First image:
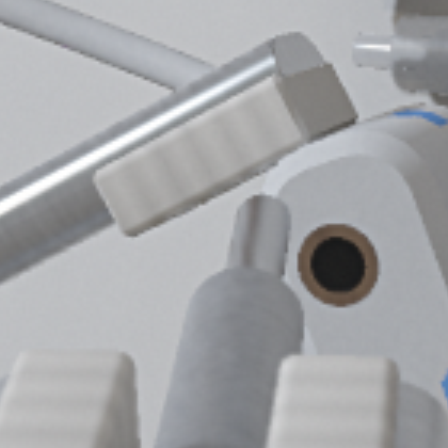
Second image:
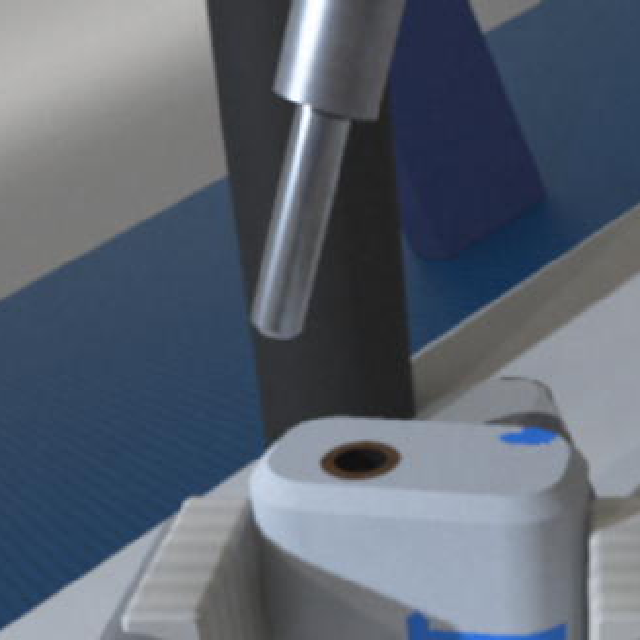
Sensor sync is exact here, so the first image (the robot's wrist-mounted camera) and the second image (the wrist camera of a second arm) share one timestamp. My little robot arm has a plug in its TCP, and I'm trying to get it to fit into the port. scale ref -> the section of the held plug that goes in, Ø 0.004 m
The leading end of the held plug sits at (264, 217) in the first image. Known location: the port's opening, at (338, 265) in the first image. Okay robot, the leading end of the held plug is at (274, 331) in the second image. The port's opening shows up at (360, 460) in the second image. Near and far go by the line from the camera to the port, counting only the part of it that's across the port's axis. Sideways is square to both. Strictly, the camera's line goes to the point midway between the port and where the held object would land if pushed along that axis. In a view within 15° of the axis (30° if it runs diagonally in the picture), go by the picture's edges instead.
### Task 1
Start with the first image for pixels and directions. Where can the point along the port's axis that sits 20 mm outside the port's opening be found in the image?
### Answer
(254, 319)
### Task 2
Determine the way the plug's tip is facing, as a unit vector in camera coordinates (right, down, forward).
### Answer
[-0.03, -0.43, 0.90]
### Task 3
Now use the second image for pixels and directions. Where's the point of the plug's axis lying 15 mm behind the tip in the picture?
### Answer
(316, 143)
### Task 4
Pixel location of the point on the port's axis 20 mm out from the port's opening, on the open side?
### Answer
(337, 224)
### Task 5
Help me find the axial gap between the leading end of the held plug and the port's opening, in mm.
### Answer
11.1
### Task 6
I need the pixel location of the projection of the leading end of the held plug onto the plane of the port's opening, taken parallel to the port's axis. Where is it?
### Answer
(290, 456)
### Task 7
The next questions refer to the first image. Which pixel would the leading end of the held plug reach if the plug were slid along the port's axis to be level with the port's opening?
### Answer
(310, 193)
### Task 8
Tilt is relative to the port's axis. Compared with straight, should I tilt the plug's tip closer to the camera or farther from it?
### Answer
Closer to the camera.
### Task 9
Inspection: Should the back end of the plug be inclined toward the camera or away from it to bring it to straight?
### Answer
The back end should be inclined 6° away from the camera.
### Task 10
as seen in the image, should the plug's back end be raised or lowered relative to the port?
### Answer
it should be raised.
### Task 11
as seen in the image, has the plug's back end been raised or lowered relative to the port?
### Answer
it's been lowered.
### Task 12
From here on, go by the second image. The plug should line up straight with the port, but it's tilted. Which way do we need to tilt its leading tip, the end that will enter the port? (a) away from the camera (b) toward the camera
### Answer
a
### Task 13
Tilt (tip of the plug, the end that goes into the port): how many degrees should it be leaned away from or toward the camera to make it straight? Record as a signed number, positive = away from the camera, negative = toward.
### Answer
3°
